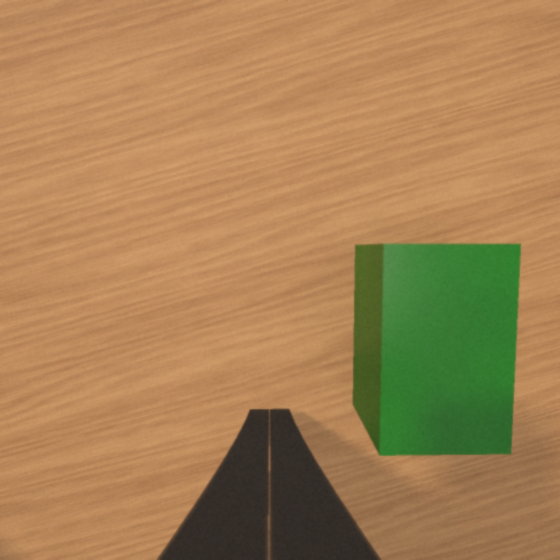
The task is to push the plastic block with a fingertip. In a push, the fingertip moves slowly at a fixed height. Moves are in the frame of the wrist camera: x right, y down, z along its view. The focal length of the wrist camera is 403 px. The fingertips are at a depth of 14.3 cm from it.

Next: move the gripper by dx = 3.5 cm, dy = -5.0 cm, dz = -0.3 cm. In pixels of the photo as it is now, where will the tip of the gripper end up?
(370, 275)

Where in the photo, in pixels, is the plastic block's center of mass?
(423, 336)

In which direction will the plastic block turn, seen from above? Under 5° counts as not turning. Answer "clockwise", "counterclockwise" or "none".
clockwise

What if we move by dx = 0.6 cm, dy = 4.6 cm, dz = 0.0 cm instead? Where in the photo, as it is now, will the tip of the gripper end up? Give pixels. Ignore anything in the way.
(288, 546)

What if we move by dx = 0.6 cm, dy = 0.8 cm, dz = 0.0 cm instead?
(287, 438)

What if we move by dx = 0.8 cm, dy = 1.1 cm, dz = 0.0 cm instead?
(293, 447)
